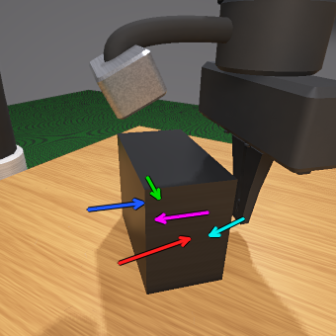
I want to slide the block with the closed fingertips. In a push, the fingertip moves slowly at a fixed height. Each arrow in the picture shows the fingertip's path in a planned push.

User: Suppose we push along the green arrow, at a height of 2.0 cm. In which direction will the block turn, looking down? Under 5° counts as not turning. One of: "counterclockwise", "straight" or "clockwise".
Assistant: straight
